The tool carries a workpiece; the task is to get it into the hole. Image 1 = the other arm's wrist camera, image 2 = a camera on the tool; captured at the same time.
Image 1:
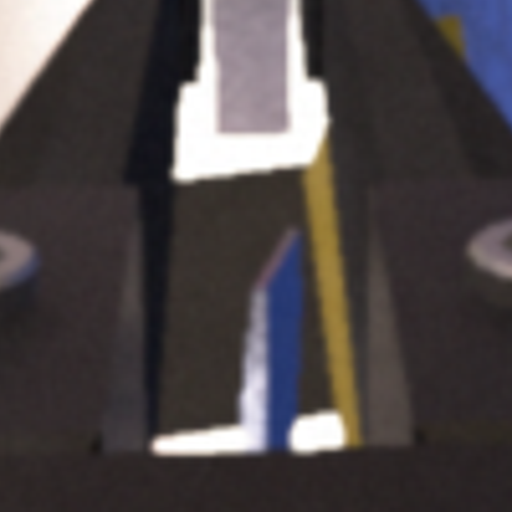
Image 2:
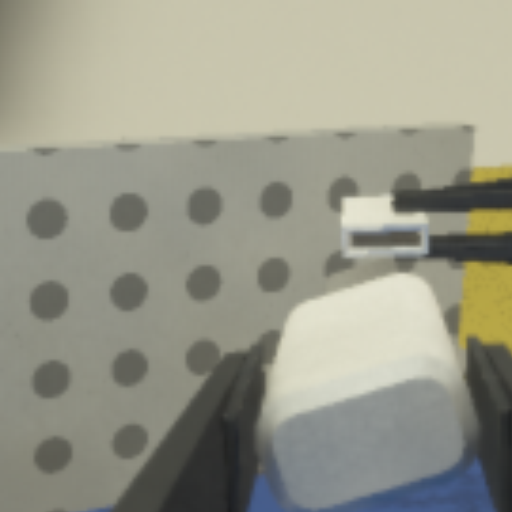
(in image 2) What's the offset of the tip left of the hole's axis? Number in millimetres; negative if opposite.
5.1
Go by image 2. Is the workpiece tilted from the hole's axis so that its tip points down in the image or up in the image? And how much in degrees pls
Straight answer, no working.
3° down
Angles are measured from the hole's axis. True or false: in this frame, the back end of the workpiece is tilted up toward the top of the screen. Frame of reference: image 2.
True
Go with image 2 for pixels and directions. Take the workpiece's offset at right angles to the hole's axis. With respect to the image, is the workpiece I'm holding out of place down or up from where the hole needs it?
down
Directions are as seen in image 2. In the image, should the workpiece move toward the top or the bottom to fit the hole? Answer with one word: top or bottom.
top
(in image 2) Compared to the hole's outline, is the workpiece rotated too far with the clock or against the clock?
against
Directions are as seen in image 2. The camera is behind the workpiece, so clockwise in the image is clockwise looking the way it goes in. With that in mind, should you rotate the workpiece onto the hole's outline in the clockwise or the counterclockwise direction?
Rotate it in the clockwise direction.
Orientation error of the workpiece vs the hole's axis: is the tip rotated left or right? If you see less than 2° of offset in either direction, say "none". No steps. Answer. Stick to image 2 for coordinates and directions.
none
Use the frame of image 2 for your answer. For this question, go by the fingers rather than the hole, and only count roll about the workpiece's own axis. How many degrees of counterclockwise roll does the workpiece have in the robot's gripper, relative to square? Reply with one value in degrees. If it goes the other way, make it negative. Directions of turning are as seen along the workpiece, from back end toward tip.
16
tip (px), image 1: (277, 257)
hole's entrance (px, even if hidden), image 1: (252, 98)
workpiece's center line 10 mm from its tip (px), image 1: (273, 351)
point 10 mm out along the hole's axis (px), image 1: (254, 198)
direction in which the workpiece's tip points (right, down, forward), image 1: [0.04, -0.98, -0.20]
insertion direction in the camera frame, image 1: [-0.01, -0.98, -0.21]
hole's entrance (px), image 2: (385, 240)
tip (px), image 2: (362, 267)
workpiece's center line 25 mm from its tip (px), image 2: (363, 286)
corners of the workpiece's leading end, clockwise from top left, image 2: (330, 274), (393, 255), (394, 259), (331, 279)
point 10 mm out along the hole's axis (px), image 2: (386, 248)
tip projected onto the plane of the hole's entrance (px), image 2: (362, 251)
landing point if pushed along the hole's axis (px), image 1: (275, 78)
